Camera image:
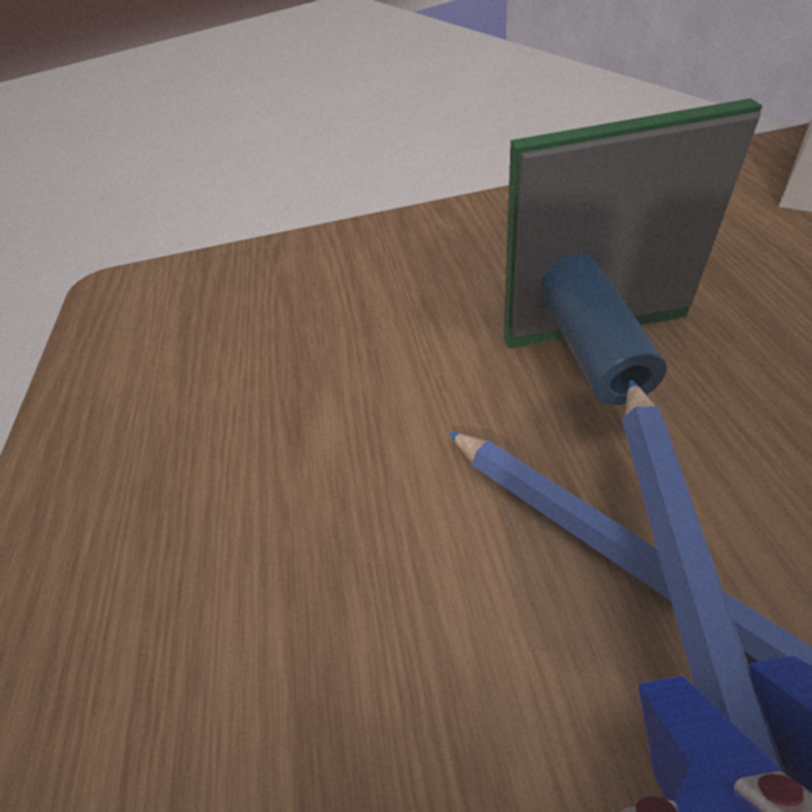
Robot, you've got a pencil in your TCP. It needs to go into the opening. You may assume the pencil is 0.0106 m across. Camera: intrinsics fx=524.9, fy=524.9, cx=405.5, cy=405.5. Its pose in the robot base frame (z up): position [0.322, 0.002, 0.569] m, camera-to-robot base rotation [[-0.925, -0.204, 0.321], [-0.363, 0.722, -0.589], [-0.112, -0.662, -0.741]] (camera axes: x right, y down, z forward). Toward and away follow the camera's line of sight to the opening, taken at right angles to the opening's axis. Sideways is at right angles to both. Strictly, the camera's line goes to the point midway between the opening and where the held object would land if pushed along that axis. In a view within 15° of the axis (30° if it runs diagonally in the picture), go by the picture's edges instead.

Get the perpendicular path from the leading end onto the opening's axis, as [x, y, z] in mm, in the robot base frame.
[0.0, 0.0, -0.1]
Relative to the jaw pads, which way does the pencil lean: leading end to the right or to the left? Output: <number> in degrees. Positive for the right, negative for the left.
12
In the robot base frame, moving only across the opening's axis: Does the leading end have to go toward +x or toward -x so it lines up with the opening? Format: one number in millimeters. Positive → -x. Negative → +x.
0.0
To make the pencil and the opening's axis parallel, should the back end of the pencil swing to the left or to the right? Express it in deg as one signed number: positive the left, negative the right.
-10
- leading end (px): [631, 381]
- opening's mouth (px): [630, 381]
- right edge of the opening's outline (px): [650, 371]
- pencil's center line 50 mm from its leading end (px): [681, 545]
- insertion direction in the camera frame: [-0.14, -0.73, 0.67]
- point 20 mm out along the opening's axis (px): [664, 435]
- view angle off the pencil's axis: 48 degrees
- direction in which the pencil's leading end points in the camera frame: [0.07, -0.74, 0.66]
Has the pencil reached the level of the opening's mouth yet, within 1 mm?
yes
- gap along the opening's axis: 0.3 mm
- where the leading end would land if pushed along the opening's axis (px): [630, 380]
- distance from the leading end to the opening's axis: 0.1 mm
